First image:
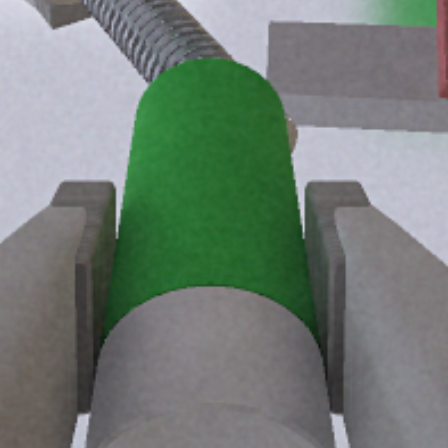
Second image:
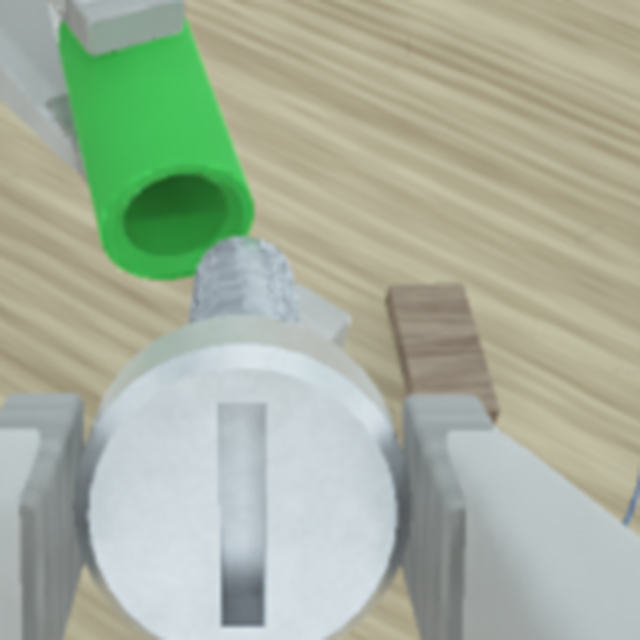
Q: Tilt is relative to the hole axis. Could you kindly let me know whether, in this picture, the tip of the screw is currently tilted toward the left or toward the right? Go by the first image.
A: The tip is tilted toward the right.
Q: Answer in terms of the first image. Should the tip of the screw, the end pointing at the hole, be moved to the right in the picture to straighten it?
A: No
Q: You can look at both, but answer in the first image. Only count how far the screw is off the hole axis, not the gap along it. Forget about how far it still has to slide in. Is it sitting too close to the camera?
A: No
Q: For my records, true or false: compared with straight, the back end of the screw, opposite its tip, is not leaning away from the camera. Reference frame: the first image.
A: True
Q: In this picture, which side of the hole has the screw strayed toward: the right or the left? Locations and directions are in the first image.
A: It has strayed toward the right.
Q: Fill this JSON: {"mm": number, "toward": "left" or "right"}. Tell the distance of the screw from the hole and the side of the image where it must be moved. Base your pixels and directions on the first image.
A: {"mm": 8.6, "toward": "left"}
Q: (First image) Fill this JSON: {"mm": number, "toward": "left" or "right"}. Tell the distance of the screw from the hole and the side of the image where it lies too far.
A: {"mm": 8.6, "toward": "right"}
